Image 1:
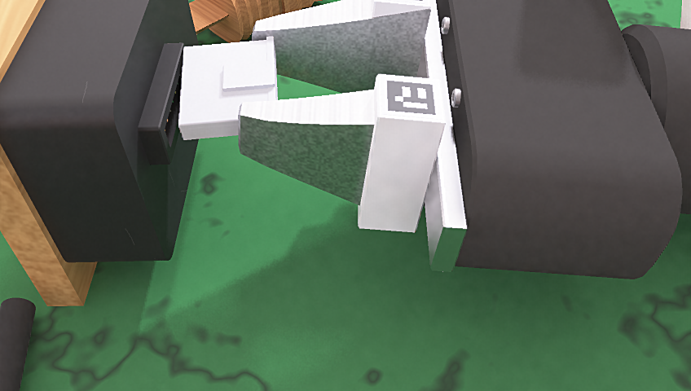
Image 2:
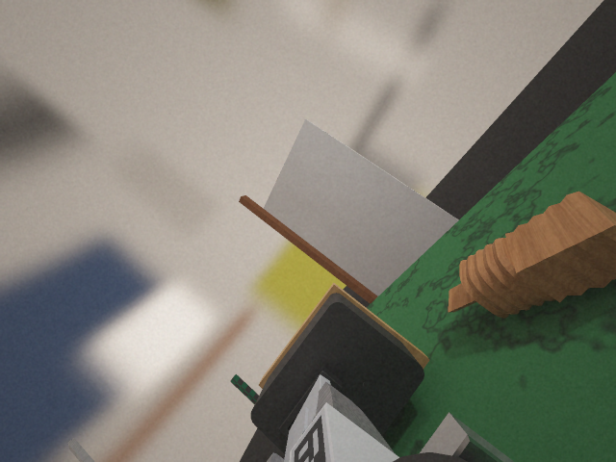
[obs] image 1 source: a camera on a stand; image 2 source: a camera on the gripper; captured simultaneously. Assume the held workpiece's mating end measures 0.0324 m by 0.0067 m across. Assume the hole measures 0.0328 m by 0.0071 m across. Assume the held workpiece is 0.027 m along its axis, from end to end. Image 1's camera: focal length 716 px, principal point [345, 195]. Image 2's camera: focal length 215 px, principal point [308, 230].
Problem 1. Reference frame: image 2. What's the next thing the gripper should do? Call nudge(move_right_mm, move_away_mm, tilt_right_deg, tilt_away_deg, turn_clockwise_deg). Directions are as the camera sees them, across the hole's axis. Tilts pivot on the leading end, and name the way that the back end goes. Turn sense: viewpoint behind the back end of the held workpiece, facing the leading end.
nudge(0.5, 2.6, -3, 5, 7)
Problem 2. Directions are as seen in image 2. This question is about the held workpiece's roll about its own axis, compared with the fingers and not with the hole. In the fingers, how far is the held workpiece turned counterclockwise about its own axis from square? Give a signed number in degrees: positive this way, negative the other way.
7
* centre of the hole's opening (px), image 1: [177, 101]
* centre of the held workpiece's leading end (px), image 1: [183, 92]
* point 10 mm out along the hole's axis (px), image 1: [211, 100]
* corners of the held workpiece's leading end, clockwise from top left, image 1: [183, 46], [188, 62], [183, 141], [177, 125]
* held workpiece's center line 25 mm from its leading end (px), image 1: [268, 84]
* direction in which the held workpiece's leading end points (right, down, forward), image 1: [-1.00, 0.09, -0.02]
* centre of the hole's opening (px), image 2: [310, 409]
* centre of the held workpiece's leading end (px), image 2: [309, 406]
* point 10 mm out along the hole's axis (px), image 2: [308, 423]
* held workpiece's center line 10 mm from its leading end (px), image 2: [309, 418]
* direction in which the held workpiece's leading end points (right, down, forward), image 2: [0.04, 0.18, 0.98]
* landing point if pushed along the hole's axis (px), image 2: [310, 404]
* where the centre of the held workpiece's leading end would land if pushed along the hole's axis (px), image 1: [177, 92]
